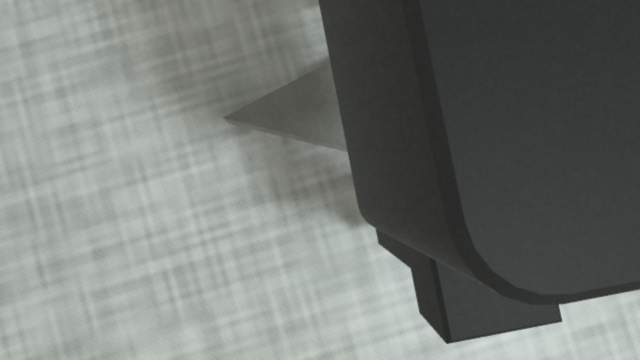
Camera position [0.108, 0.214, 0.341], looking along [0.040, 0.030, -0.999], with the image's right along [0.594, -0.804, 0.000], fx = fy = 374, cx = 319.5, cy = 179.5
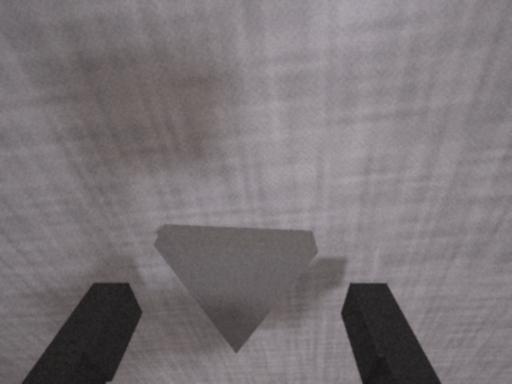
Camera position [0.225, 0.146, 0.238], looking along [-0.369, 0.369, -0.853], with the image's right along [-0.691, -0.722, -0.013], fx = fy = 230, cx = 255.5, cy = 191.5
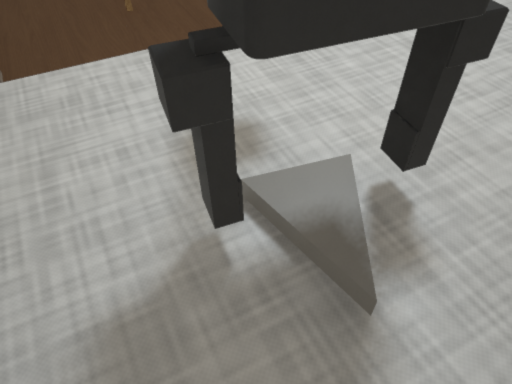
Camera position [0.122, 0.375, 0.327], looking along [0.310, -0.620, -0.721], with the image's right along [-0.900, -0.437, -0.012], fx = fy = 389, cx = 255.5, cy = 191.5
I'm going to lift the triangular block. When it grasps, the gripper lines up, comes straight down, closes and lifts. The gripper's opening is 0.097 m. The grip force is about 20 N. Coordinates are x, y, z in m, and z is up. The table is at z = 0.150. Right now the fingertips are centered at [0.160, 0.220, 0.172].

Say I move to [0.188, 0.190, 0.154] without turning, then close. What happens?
The fingers miss it, and close on air.

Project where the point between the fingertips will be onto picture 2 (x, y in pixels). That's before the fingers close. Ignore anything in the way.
[243, 203]
